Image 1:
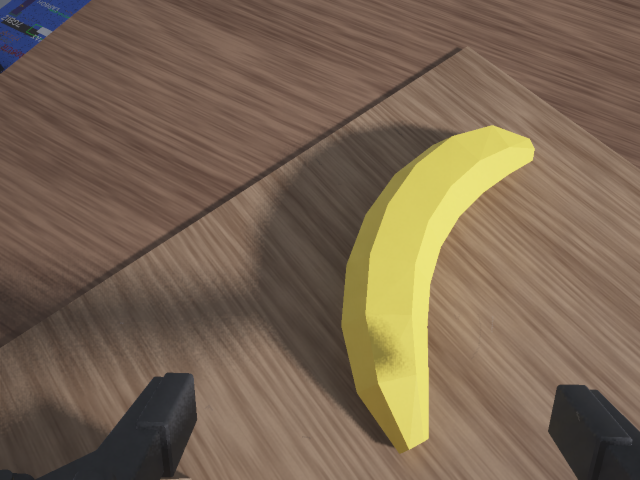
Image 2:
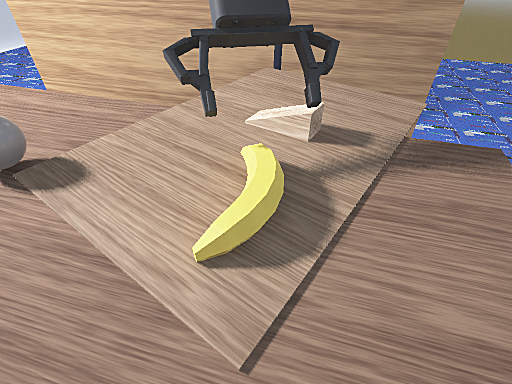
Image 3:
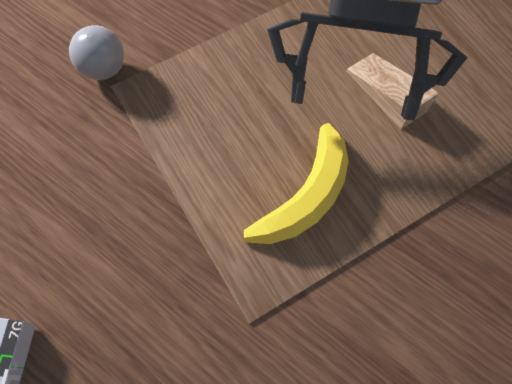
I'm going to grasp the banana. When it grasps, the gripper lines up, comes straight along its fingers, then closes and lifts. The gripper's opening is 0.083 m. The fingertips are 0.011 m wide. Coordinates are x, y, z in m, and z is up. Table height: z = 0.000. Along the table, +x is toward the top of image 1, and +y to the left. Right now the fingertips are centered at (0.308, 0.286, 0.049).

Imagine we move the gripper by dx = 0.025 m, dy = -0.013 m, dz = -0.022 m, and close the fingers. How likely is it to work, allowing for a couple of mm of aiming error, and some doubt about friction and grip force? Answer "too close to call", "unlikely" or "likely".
too close to call
